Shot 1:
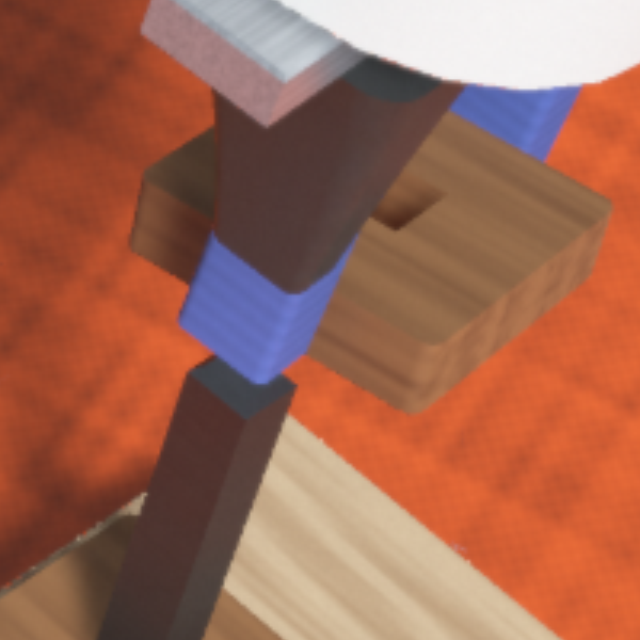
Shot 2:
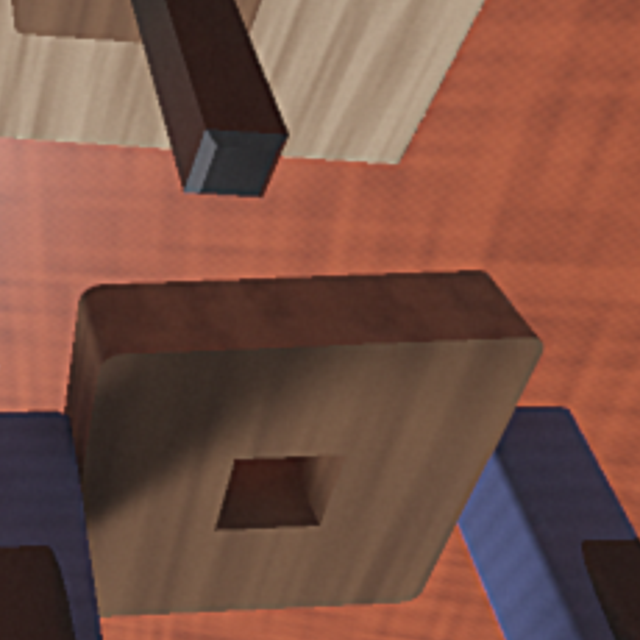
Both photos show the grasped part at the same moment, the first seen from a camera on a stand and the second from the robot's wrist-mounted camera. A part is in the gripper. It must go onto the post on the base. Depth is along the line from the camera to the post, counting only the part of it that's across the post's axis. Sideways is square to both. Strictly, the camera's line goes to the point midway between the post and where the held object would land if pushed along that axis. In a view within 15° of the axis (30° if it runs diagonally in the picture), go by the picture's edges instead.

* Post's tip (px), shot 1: (245,370)
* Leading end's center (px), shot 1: (363,260)
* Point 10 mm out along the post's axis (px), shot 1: (267,309)
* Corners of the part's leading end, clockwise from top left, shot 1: (120,247), (318,115), (596,273), (413,421)
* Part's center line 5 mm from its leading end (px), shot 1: (373,223)
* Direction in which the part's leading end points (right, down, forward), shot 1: [-0.19, 0.70, 0.69]
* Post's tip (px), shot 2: (237,172)
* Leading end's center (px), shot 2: (247,420)
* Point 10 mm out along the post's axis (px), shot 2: (258,233)
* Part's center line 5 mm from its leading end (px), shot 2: (263,458)
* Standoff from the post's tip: 27.2 mm
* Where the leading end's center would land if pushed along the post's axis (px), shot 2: (196,235)
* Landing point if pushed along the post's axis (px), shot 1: (298,430)

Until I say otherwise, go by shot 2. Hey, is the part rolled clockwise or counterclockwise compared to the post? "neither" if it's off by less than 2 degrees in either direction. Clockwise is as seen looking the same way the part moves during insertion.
Counterclockwise

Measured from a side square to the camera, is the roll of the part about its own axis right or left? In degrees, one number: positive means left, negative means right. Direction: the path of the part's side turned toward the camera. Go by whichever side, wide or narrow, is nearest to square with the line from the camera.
-26

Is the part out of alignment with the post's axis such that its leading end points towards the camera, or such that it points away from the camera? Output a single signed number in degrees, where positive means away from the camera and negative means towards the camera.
4

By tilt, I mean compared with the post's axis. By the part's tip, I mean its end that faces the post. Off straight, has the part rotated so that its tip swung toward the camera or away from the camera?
Away from the camera

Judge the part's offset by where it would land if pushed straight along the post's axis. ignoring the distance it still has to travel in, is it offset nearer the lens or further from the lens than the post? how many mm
further from the lens, 8.0 mm

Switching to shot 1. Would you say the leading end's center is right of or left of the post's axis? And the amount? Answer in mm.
Right, 8.1 mm

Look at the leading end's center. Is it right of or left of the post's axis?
Right

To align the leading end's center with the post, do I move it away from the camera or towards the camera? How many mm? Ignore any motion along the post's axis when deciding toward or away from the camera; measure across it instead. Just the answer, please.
Away, 6.2 mm
